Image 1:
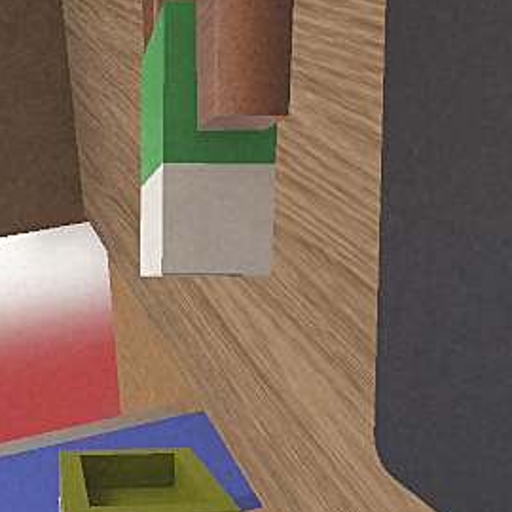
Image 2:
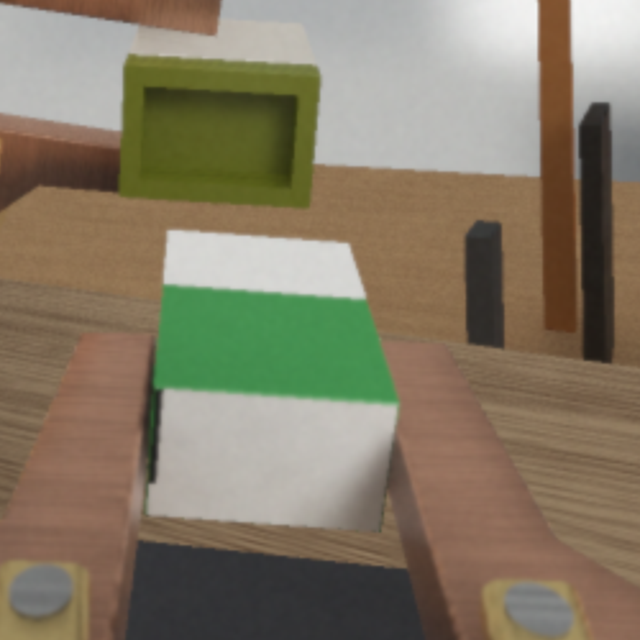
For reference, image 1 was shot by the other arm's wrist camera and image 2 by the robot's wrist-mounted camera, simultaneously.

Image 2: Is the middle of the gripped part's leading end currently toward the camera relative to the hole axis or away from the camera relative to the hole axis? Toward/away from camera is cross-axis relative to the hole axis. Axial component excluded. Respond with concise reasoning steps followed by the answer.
Image 2: leading end at (253, 286), hole at (218, 138)
Image 1: leading end at (198, 276), hole at (137, 476)
Let g be the gap along the axis, d the offset away from image 2's camera, and s the offset to the right in image 2
s ≈ 4.6 mm
In image 2 it looks 19.7 mm out along the axis: 0.35 g + 0.94 d - 0.04 s = 19.7
In image 1 it looks 30.3 mm out along the axis: 0.95 g + 0.07 d + 0.29 s = 30.3
Solving: g = 29.7 mm, d = 10.1 mm
So: away
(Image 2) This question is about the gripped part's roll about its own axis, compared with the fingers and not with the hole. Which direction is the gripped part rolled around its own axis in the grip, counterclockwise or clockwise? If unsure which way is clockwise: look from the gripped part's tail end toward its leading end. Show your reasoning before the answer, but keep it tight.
Across its leading end, its midline runs from (164, 280) to (341, 293)
Square in the fingers, that would run from (164, 285) to (342, 288)
So it's rolled about 3° clockwise
So: clockwise
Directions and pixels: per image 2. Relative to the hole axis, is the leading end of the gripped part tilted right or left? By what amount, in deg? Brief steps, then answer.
Leading end at (253, 286)
30 mm back along its center line: (267, 435)
If it were straight, that would be at (262, 434)
The difference has a component of 4.9 px right
At about 9.79 px/mm, that's 4.9 / 9.79 = 0.5 mm
Its tail end leans asin(0.5 / 30) = 1° that way, so its leading end points left
So: left, 1°
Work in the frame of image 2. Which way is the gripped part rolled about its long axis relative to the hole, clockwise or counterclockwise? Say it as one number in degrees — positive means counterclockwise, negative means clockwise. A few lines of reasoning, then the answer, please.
Across its leading end, its midline runs from (164, 280) to (341, 293)
Matched to the hole, that would run from (164, 282) to (341, 291)
So it's rolled about 1° clockwise
So: -1
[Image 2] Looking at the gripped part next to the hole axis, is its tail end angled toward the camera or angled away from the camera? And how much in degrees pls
0°
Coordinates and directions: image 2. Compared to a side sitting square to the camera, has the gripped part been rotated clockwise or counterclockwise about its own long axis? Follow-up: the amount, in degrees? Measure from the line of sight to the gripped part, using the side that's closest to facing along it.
clockwise, 10°
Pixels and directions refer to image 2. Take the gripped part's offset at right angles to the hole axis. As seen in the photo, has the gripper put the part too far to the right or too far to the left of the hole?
It has put it too far to the right.
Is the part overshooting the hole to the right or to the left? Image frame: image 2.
right
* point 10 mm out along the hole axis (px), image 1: (137, 411)
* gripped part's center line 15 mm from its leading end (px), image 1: (200, 172)
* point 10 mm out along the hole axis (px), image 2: (217, 160)
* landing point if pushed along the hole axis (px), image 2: (247, 196)
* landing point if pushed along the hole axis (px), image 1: (194, 464)
